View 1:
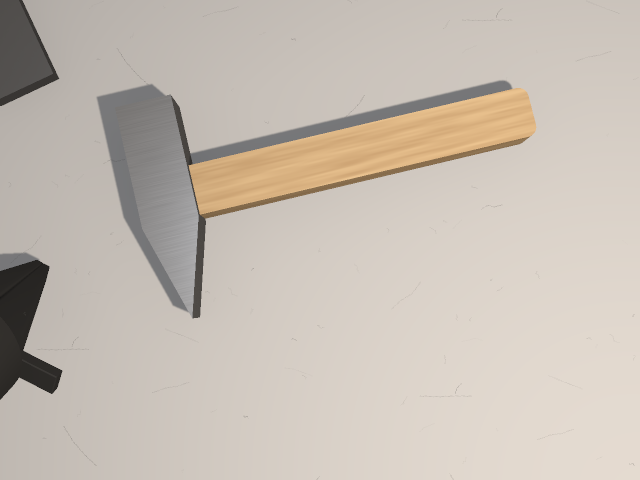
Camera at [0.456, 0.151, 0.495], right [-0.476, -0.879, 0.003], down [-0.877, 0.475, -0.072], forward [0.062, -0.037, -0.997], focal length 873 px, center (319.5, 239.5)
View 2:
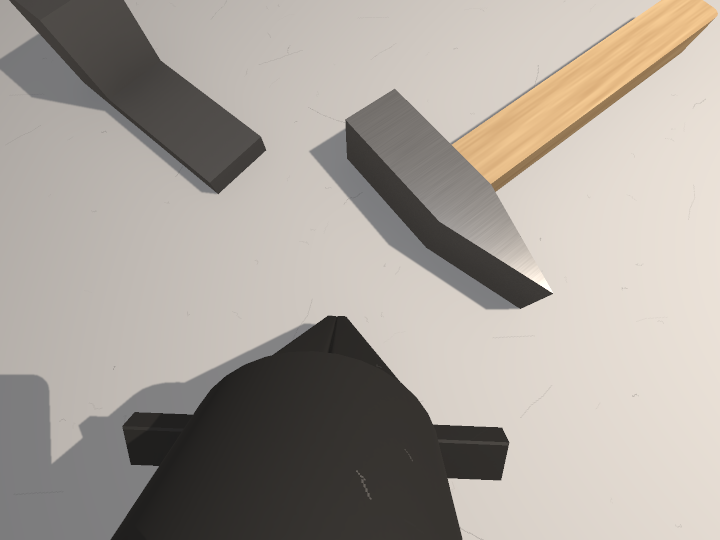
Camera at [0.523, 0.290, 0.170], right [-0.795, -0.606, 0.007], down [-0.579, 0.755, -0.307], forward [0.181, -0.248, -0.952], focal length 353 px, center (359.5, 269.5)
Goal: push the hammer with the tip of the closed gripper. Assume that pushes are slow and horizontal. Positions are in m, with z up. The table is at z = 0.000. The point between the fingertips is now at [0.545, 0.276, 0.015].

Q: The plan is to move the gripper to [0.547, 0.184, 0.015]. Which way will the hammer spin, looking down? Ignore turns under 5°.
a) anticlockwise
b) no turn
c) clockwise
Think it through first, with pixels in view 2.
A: The push goes from [336, 326] to [446, 177].
In view 2, it goes mostly up.
The center of mass is at [445, 179].
The push's line passes through the center of mass.
Pushing up, through the center of mass, slides it with almost no turn.
Answer: b

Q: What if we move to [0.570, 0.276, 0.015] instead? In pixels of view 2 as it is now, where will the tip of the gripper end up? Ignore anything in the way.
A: [291, 292]

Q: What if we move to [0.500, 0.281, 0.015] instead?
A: [413, 400]
